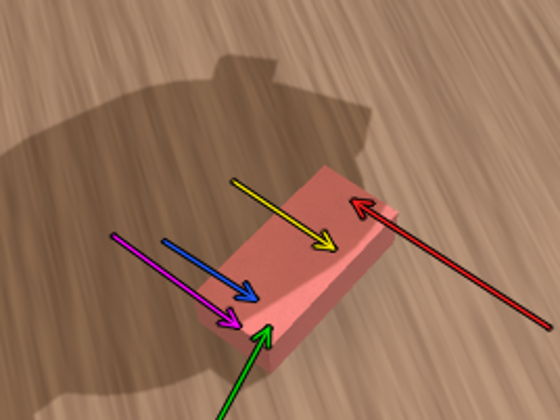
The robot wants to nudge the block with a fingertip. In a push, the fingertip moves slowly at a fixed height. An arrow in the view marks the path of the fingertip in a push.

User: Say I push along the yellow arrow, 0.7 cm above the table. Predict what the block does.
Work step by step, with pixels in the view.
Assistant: The push goes from (233, 181) to (333, 248).
In the view, it goes mostly right.
The center of mass is at (298, 266).
The push's line passes above the center of mass.
Pushing right, above the center of mass, turns it clockwise.
Answer: It slides, and turns clockwise by about 45° (seen from above).
